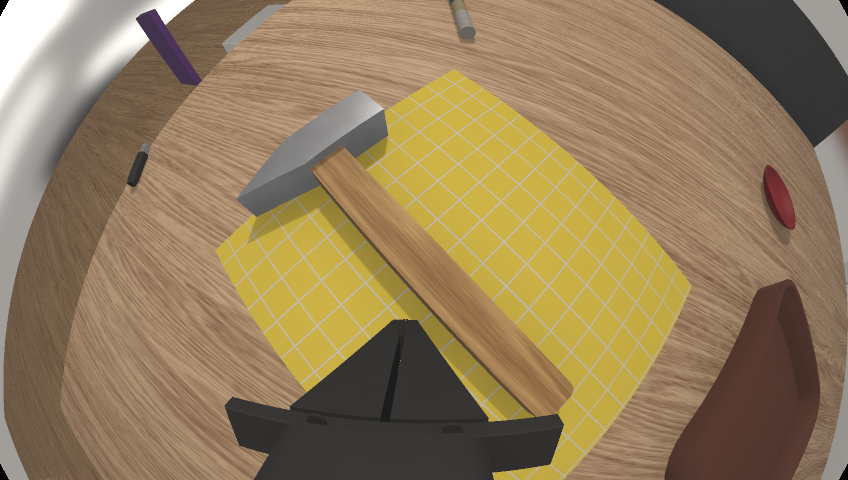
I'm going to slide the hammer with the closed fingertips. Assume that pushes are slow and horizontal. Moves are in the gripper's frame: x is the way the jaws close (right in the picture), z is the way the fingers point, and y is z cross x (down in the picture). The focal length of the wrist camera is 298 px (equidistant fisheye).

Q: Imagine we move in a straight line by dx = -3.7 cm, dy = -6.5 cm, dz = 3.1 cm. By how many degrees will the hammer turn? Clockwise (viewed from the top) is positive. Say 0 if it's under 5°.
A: -11

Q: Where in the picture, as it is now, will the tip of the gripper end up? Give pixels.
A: [347, 203]

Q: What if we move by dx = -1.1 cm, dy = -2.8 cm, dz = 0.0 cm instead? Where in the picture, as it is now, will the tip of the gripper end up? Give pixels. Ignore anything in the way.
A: [383, 277]
